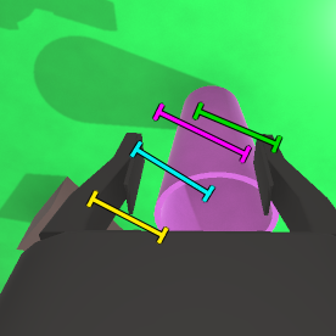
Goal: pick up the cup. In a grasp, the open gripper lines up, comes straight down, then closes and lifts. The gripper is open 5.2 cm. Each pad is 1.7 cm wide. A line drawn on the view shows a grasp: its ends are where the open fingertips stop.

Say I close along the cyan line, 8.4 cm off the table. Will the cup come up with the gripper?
Yes
